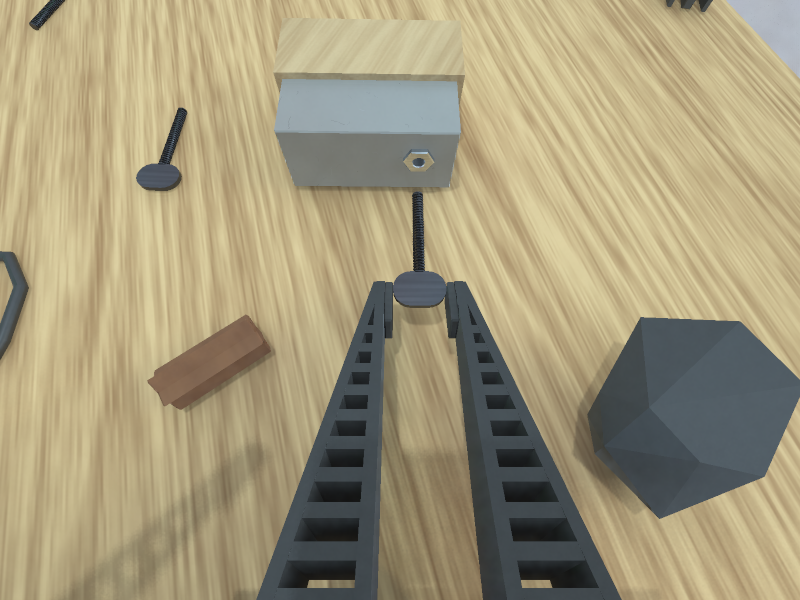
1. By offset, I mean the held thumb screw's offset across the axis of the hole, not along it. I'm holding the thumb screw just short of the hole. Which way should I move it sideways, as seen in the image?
Right.
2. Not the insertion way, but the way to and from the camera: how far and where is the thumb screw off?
1.0 mm too far from the camera
